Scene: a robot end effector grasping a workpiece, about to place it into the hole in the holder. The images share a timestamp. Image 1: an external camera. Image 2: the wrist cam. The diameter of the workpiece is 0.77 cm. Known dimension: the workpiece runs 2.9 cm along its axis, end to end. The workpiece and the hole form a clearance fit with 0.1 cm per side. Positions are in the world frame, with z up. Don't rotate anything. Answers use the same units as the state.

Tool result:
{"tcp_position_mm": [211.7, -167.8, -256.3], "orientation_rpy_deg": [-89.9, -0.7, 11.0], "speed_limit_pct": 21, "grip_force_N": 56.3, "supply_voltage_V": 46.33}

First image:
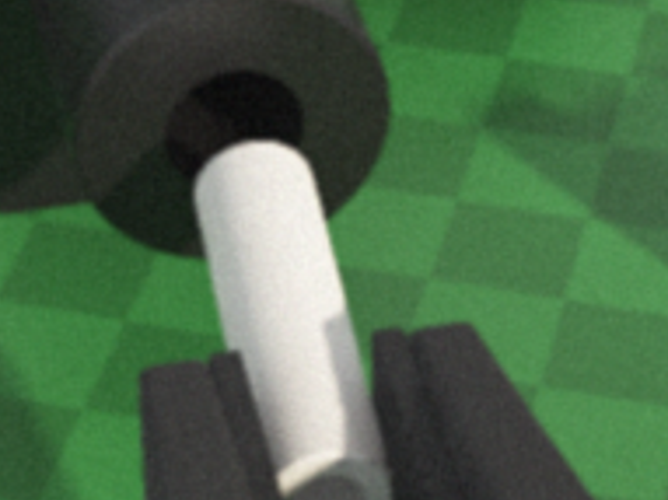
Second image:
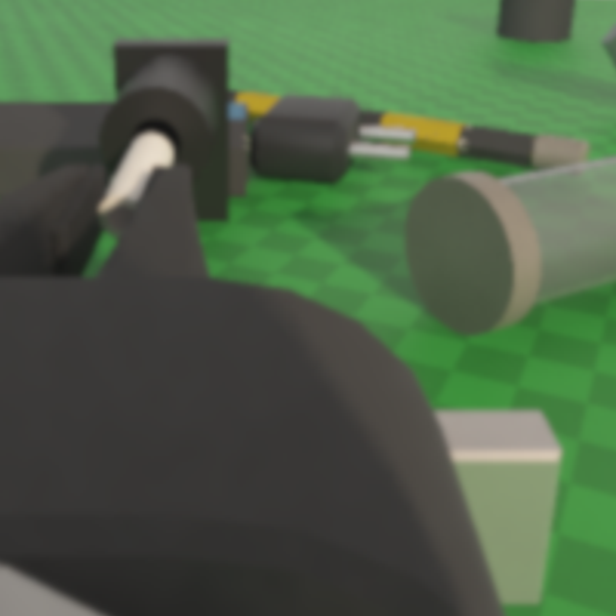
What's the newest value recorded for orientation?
[-89.9, -0.7, 11.0]

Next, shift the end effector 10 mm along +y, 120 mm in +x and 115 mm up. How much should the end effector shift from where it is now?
[120.0, 10.0, 115.0]
